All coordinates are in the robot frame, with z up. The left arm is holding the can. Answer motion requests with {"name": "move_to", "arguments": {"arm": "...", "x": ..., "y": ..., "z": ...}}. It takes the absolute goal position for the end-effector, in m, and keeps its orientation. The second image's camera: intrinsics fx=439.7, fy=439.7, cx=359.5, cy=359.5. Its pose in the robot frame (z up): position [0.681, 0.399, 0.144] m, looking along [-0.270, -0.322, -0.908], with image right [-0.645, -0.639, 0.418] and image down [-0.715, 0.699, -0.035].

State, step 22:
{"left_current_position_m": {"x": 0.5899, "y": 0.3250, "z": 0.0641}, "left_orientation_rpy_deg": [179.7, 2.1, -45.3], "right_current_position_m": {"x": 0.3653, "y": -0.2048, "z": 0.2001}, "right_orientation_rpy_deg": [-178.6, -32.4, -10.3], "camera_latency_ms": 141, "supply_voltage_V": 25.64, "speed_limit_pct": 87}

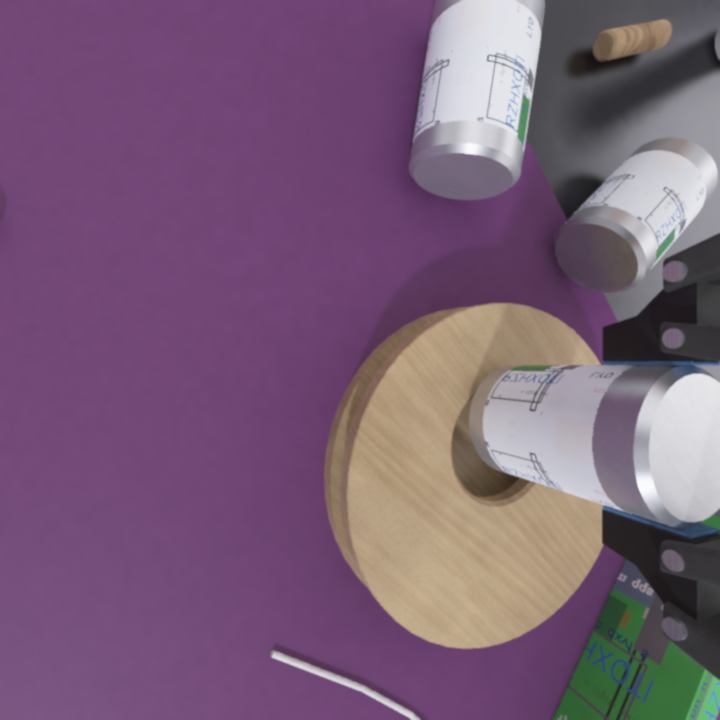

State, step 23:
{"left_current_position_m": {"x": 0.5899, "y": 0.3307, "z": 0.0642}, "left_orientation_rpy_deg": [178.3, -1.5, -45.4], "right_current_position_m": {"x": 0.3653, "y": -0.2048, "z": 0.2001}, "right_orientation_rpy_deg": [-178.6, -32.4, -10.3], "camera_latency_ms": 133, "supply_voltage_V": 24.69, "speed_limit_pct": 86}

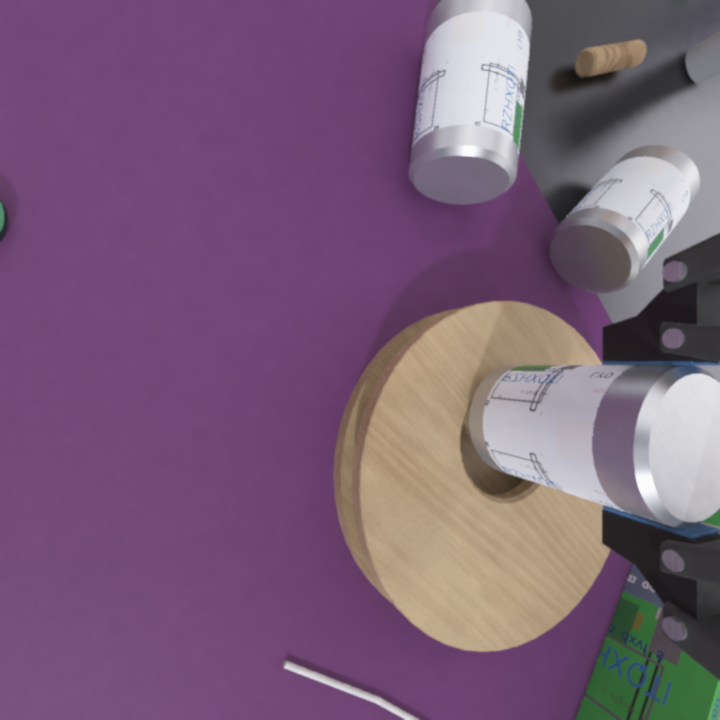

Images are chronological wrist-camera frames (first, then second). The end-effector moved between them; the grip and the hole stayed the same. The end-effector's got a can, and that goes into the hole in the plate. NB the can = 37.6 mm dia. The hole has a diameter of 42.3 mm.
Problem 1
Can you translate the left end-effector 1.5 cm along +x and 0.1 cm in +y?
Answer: {"name": "move_to", "arguments": {"arm": "left", "x": 0.6049, "y": 0.3317, "z": 0.0642}}
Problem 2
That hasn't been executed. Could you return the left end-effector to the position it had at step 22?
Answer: {"name": "move_to", "arguments": {"arm": "left", "x": 0.5899, "y": 0.3250, "z": 0.0641}}
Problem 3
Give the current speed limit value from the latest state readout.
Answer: 86%
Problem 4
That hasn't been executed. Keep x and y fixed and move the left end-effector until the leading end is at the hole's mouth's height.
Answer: {"name": "move_to", "arguments": {"arm": "left", "x": 0.5899, "y": 0.3307, "z": 0.0625}}
